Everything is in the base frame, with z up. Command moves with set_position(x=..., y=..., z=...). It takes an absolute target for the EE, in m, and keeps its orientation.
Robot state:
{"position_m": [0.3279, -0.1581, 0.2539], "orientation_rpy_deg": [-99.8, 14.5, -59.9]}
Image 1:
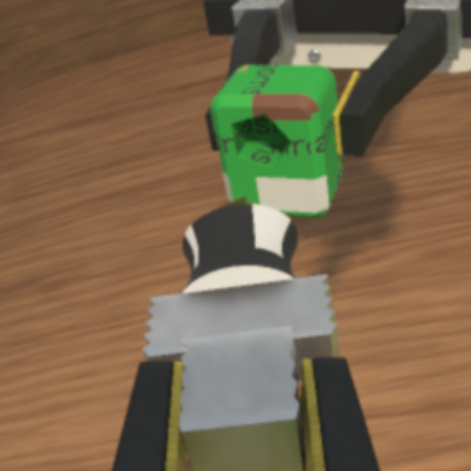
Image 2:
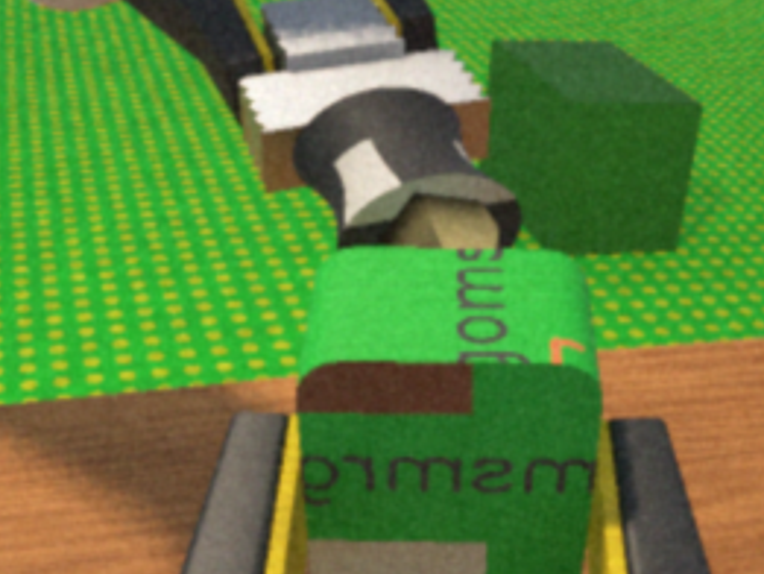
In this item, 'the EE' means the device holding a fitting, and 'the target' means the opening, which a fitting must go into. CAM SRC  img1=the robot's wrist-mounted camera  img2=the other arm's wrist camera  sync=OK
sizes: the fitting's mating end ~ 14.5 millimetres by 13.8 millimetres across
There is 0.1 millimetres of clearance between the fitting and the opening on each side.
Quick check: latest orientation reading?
[-99.8, 14.5, -59.9]
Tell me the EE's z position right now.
0.2539 m
